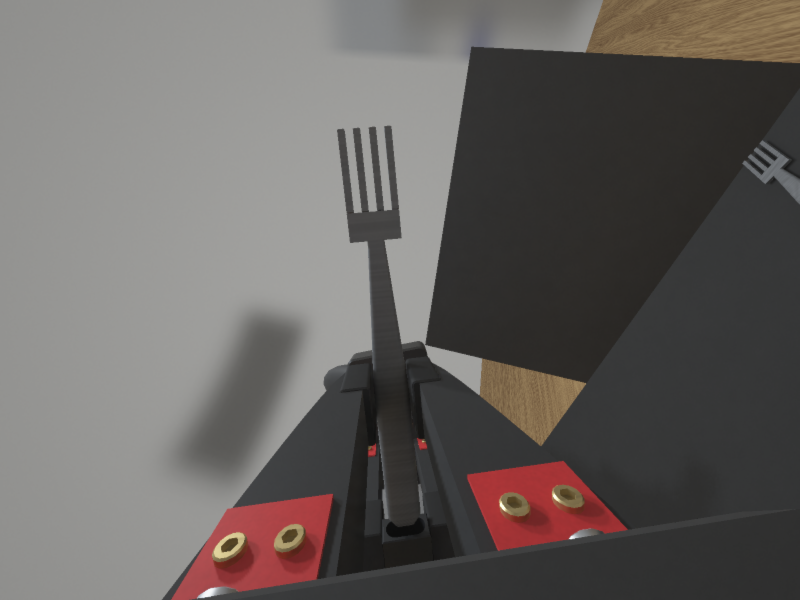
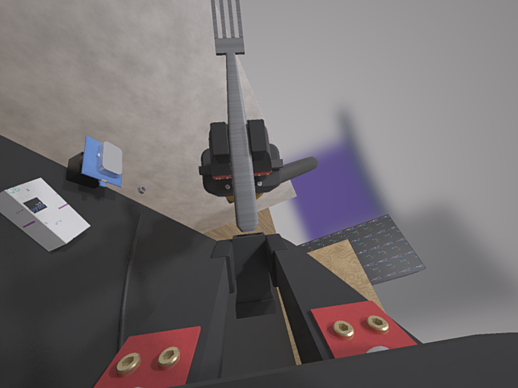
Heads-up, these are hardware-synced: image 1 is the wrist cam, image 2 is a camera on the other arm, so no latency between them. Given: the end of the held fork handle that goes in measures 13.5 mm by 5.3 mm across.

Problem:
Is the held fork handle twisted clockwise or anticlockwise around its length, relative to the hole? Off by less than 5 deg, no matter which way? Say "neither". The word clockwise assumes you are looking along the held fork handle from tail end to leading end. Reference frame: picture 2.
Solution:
neither

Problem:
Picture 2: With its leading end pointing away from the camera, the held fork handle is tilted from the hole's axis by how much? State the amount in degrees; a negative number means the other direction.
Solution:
0.0

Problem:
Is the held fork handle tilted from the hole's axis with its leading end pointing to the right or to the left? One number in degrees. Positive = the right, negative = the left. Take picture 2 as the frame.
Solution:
0.0
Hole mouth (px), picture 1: (405, 526)
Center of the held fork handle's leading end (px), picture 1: (405, 522)
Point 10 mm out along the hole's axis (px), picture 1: (403, 505)
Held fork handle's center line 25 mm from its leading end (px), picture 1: (399, 466)
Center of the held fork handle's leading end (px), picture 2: (248, 231)
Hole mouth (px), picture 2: (248, 234)
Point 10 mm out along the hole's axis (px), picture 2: (246, 218)
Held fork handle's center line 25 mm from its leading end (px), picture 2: (244, 190)
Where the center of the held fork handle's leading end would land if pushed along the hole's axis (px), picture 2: (248, 234)
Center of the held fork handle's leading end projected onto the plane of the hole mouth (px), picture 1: (405, 526)
